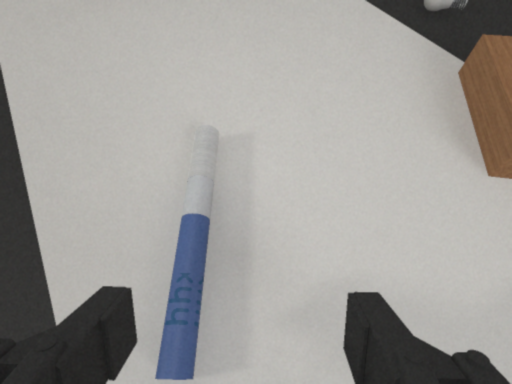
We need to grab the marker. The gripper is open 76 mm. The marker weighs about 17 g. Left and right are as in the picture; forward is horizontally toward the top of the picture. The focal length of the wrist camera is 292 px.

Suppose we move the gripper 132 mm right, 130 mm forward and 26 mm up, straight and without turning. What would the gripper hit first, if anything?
Nothing

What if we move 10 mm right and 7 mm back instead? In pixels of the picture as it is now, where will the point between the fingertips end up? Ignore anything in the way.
(266, 339)

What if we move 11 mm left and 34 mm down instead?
(220, 328)

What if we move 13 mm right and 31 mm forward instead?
(272, 237)

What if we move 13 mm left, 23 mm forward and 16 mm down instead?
(214, 267)

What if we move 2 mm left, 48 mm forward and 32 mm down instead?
(242, 230)
